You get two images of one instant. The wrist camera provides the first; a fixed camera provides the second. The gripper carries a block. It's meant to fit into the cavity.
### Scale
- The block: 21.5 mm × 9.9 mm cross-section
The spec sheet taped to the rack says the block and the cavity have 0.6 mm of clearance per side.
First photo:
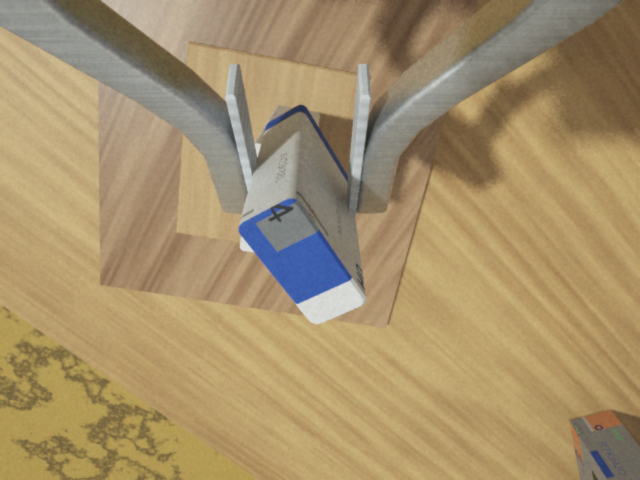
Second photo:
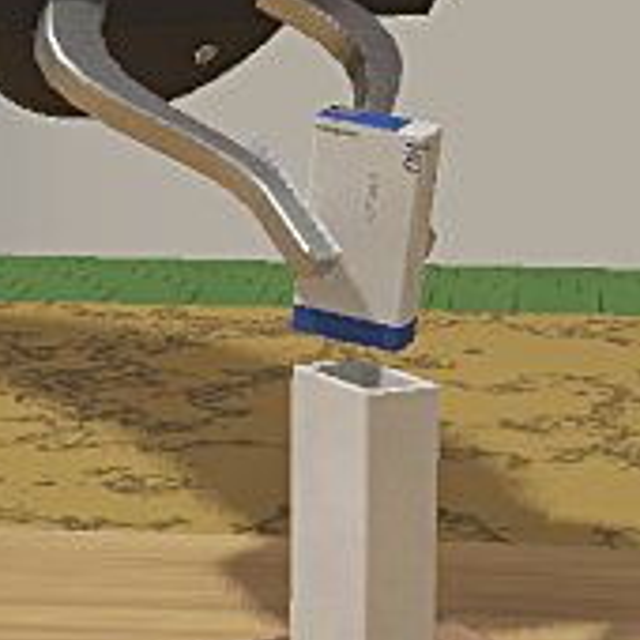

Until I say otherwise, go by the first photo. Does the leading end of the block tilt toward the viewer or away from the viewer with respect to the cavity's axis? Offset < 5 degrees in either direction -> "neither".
Toward
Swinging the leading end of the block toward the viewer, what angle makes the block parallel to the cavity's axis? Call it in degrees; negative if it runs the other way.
-10
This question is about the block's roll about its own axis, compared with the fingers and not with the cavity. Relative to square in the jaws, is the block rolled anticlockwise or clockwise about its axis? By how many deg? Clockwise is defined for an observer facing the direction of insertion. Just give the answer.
Anticlockwise, 30 degrees
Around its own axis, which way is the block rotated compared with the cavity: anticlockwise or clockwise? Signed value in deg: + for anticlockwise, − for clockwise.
40
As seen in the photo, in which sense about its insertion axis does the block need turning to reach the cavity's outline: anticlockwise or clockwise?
clockwise
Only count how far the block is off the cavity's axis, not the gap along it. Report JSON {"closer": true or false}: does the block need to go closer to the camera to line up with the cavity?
{"closer": false}
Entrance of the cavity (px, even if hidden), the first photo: [277, 204]
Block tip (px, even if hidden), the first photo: [309, 155]
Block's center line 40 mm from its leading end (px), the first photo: [305, 264]
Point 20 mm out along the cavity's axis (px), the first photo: [269, 237]
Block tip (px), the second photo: [352, 335]
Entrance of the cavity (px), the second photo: [364, 376]
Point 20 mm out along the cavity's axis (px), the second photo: [366, 264]
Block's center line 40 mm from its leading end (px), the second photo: [379, 124]
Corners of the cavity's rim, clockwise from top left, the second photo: [306, 367], [359, 361], [424, 384], [369, 390]
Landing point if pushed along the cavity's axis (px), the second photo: [352, 359]
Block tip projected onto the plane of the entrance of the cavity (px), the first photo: [310, 150]
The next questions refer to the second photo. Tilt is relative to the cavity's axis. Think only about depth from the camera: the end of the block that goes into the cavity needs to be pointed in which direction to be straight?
Toward the camera
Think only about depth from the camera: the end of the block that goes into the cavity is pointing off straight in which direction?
Away from the camera
